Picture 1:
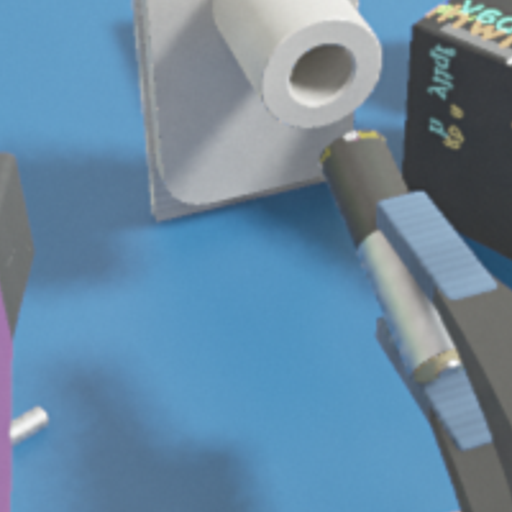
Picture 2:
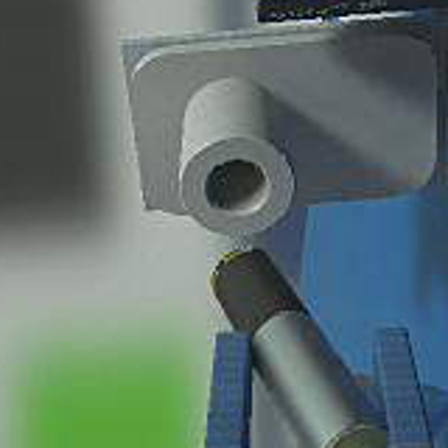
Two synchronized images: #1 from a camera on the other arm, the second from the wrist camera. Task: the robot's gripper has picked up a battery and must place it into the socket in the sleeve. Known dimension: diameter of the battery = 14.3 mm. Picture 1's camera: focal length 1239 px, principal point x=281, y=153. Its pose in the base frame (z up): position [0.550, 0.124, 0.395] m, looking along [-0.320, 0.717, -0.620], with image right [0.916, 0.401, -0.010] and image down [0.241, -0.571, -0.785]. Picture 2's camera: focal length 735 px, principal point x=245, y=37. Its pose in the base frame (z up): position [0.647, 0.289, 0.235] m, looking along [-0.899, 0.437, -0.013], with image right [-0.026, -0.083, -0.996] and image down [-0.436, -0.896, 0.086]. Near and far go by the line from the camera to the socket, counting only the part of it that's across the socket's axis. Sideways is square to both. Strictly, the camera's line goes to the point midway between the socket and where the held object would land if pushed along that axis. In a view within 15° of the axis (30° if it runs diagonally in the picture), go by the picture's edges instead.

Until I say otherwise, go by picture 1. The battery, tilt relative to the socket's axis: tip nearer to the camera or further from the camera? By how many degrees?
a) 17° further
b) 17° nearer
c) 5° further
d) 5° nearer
b
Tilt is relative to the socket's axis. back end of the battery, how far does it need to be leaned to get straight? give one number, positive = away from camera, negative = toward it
-17°
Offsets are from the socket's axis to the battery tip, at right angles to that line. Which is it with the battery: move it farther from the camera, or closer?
Move it farther from the camera, 2.3 mm.
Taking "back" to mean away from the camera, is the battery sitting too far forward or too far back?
too far forward
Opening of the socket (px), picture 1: x=322, y=75
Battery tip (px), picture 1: x=350, y=149
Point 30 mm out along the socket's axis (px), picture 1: x=375, y=153
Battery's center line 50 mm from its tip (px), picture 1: x=446, y=365
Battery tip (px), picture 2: x=241, y=274
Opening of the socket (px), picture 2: x=237, y=187
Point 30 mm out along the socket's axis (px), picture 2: x=242, y=264
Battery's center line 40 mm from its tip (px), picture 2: x=326, y=413
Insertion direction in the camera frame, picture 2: [-0.04, -0.35, 0.94]
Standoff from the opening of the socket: 27.4 mm
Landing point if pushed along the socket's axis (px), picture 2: x=237, y=203
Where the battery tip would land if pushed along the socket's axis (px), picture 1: x=303, y=78
